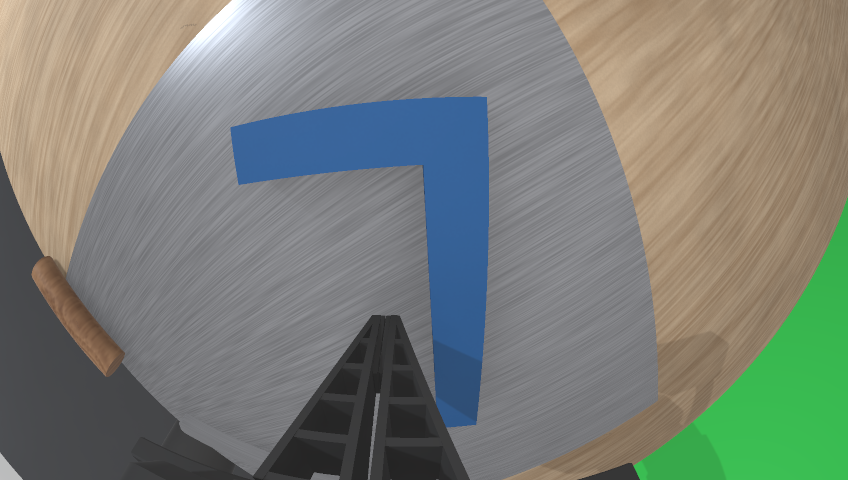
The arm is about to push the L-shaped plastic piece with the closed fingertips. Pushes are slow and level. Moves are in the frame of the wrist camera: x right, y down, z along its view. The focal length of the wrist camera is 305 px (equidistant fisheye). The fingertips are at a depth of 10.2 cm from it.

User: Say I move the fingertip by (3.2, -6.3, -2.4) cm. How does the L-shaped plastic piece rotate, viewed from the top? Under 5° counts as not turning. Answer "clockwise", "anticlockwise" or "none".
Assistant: clockwise
